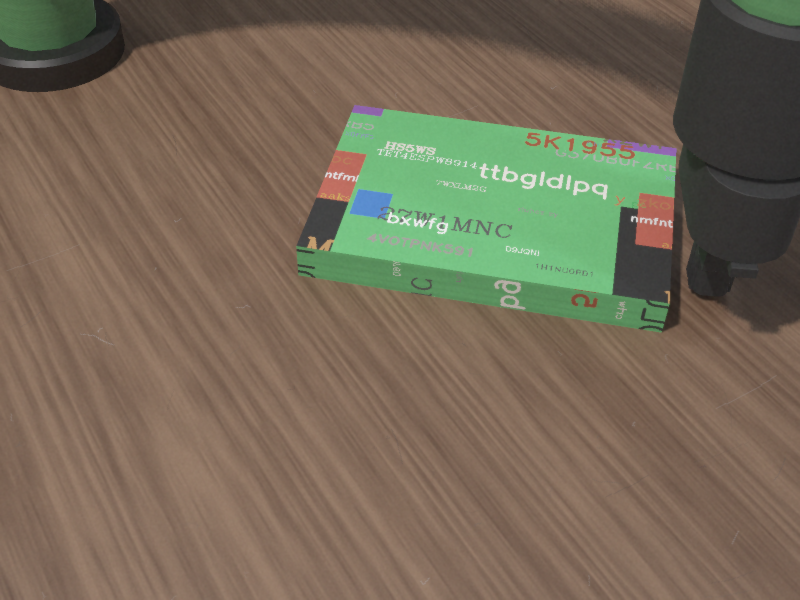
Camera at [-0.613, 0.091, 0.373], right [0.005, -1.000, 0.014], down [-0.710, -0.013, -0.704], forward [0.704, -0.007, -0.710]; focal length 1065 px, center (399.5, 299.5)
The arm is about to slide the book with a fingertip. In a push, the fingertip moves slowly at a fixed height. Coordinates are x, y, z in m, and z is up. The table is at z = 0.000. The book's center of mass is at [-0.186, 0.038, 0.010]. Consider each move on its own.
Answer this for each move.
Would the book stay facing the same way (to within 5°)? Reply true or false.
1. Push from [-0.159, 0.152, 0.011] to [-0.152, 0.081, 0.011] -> false
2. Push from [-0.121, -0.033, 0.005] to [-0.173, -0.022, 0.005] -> false
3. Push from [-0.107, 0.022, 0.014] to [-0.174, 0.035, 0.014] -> true
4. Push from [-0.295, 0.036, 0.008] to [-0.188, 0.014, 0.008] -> false
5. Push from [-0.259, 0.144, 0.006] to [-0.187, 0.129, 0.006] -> false
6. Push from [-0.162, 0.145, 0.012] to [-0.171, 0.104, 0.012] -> true
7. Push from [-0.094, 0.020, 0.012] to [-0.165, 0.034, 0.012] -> true
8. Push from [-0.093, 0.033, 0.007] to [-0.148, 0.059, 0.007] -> false
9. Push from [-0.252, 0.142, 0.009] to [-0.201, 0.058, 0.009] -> false
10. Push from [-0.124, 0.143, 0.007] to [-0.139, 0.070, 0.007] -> false
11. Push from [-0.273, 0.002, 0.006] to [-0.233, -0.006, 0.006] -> false
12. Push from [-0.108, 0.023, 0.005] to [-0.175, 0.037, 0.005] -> true
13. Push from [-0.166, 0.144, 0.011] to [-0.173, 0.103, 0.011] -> true
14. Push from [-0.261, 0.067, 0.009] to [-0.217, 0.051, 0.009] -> true
